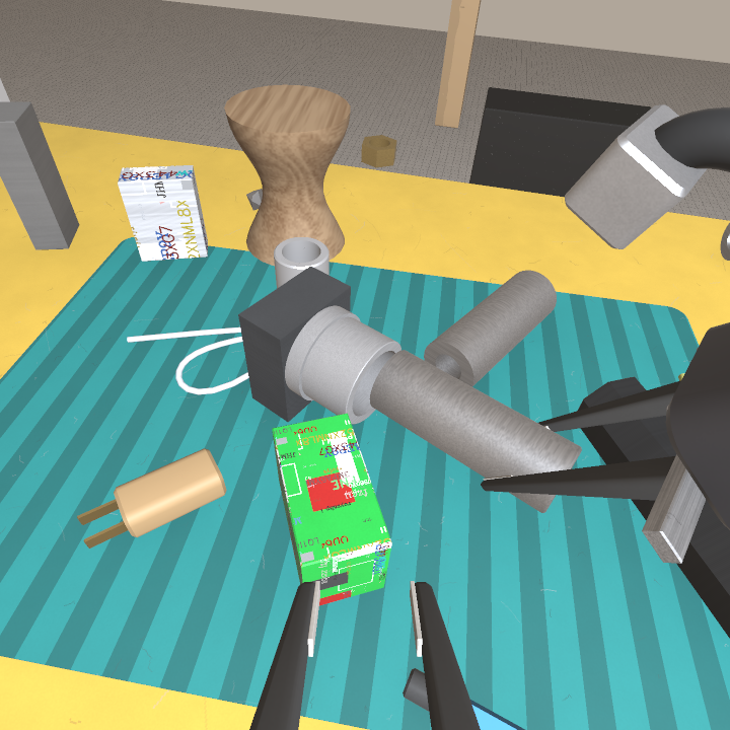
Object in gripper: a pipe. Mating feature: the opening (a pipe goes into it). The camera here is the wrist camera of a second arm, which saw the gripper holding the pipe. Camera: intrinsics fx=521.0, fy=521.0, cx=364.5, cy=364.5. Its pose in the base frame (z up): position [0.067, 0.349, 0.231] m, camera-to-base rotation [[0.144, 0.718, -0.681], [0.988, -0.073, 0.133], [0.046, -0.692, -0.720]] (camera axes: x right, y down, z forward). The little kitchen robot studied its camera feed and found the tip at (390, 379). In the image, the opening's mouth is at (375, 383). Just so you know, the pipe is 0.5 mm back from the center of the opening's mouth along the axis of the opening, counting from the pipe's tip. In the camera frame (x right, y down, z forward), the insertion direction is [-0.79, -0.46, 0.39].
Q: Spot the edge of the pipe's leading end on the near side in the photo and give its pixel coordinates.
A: (379, 372)
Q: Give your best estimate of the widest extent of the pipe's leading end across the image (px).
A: 66 px
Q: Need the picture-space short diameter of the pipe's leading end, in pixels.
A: 24 px
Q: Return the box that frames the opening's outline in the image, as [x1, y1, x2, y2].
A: [352, 350, 396, 415]
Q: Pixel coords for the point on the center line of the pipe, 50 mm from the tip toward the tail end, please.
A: (472, 427)
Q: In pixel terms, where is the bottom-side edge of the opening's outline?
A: (356, 415)
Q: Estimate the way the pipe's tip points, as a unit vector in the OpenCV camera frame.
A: [-0.78, -0.46, 0.41]
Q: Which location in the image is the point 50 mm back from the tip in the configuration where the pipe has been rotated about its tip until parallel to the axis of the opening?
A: (473, 427)
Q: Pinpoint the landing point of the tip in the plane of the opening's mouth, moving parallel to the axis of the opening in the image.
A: (389, 378)
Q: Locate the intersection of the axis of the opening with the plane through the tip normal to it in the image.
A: (376, 384)
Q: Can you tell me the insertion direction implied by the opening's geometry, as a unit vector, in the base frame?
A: [-0.71, -0.70, 0.00]
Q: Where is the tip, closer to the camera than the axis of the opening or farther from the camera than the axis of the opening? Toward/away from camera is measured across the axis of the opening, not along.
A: farther
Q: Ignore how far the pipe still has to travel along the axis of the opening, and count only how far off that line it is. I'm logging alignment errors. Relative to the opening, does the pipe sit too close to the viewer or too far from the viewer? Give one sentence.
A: It sits too far from the viewer.
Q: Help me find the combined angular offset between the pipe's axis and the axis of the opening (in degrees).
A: 1°
